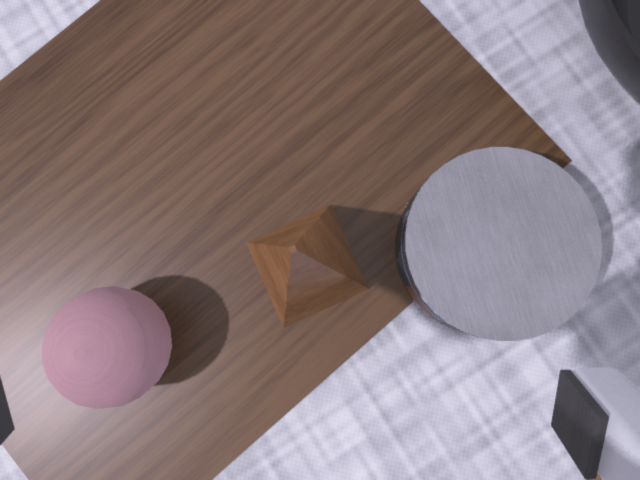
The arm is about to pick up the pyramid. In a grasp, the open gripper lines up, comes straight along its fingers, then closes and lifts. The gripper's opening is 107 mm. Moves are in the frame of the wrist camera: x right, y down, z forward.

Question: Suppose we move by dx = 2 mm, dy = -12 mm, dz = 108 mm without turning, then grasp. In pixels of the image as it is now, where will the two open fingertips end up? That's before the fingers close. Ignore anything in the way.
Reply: (178, 287) and (433, 284)

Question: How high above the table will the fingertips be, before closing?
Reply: 42 mm

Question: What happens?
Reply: It's held firmly, and lifts cleanly.
